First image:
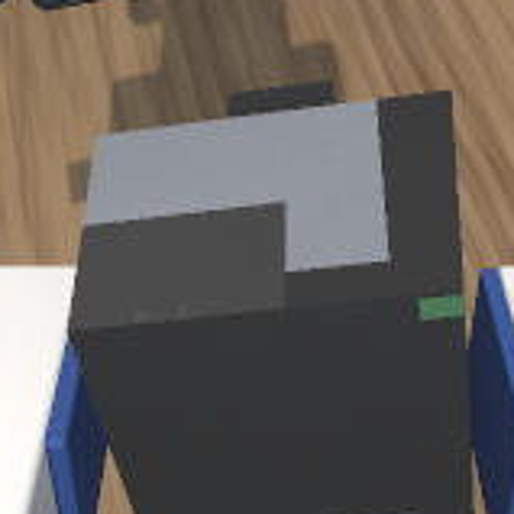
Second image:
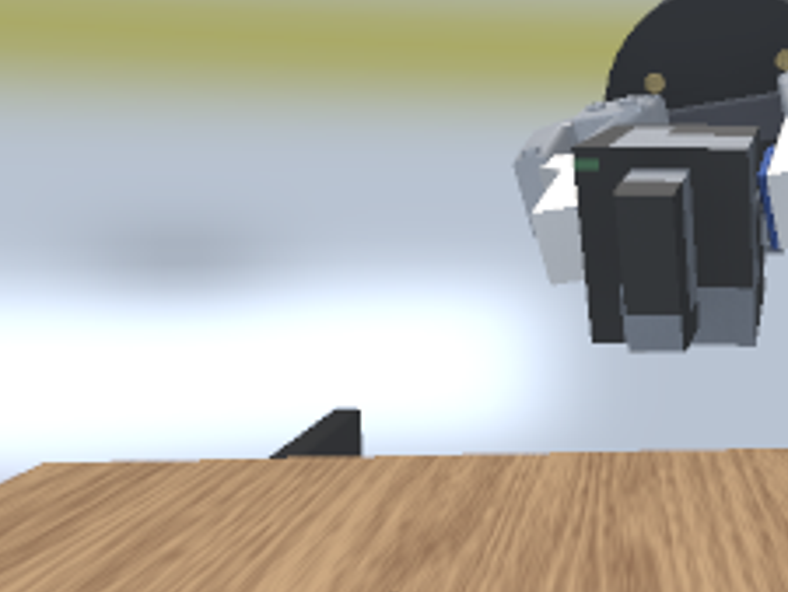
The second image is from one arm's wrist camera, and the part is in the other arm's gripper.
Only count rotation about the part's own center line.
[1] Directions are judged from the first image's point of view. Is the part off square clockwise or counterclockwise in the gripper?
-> Counterclockwise

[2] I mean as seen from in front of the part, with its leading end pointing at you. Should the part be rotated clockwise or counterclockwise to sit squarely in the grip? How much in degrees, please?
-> Counterclockwise, 9°

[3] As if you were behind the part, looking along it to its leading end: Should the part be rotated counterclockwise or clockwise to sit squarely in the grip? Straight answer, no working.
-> Clockwise
